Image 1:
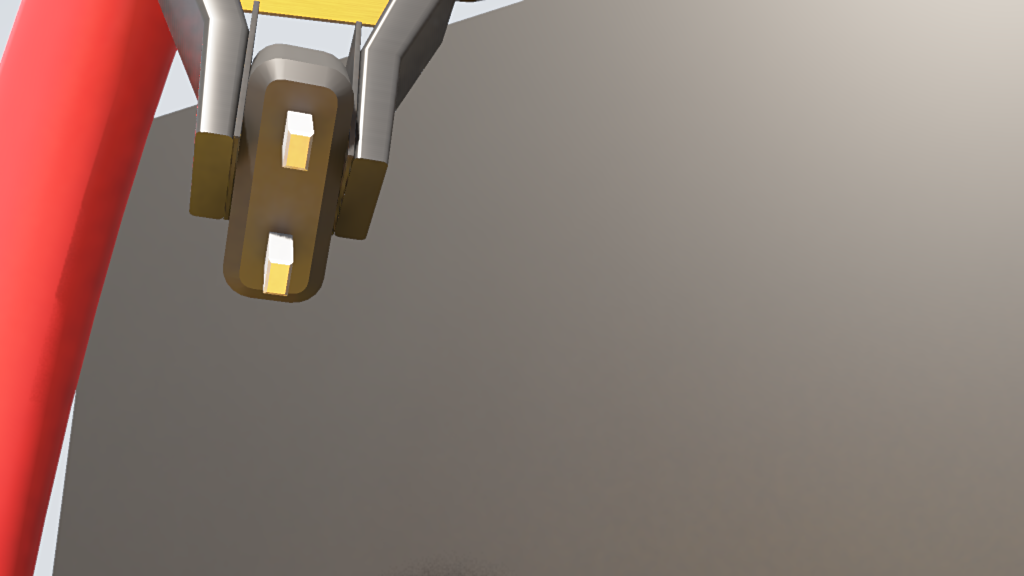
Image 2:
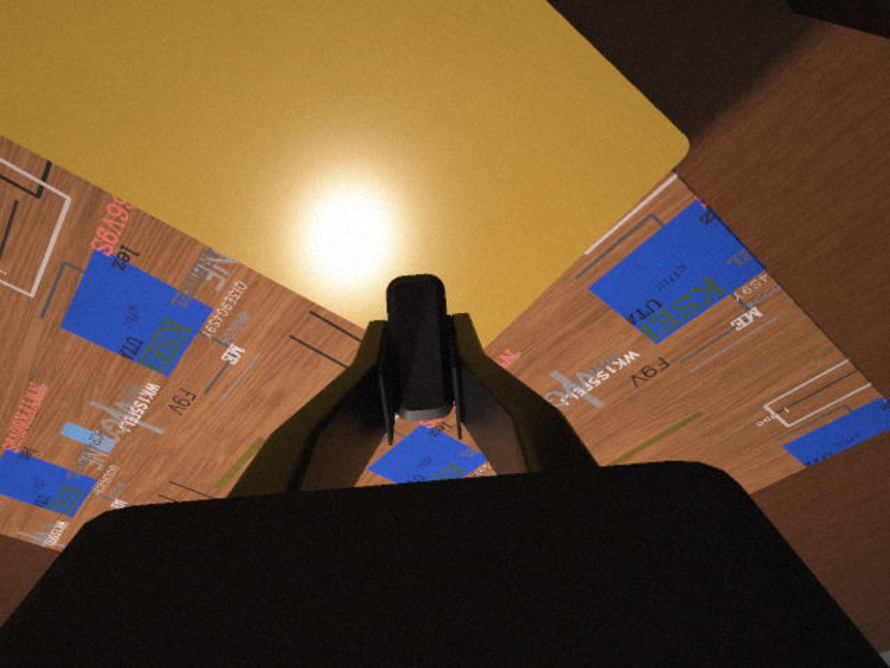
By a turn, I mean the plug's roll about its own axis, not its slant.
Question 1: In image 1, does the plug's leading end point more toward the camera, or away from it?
Toward
